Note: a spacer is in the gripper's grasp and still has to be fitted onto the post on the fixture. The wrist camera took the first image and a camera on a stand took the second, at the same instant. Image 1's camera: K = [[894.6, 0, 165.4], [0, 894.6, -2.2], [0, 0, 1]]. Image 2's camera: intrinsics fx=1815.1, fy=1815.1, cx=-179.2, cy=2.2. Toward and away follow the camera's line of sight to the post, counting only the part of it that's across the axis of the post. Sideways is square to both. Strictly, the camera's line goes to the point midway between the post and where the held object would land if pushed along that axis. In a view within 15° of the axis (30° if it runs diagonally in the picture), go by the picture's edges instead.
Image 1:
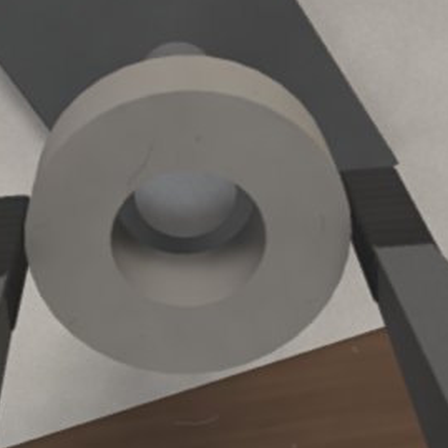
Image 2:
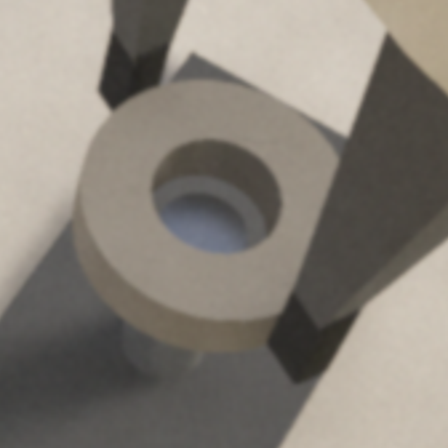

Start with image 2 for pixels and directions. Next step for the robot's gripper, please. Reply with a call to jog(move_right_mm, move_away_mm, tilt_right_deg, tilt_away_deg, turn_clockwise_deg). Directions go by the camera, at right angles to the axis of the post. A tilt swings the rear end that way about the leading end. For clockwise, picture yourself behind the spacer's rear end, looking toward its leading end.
jog(0.0, -0.2, 0, 0, 0)

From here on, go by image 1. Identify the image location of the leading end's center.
(184, 192)

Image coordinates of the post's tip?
(185, 192)

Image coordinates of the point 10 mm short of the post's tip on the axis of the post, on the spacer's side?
(187, 229)

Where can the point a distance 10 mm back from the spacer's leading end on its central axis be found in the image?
(187, 229)

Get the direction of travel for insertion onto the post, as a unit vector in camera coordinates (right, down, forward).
[-0.02, -0.30, 0.95]

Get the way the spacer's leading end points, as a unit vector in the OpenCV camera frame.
[-0.02, -0.31, 0.95]

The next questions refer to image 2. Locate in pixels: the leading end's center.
(203, 230)

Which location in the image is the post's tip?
(202, 232)

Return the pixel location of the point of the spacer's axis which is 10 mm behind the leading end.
(213, 202)

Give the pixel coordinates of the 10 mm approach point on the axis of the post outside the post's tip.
(213, 204)

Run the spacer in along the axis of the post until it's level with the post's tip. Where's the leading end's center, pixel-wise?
(203, 231)

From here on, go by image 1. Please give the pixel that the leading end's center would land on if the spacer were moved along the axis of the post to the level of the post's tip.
(184, 191)
